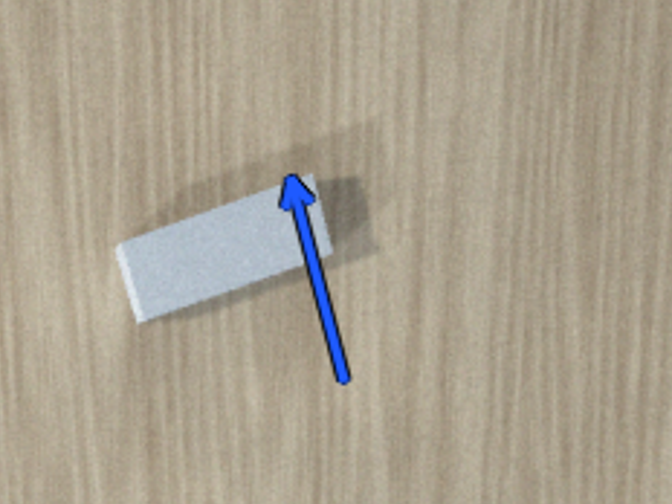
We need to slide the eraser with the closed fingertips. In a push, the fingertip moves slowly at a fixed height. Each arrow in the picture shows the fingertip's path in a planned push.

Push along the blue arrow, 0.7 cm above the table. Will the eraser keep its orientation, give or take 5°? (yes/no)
no
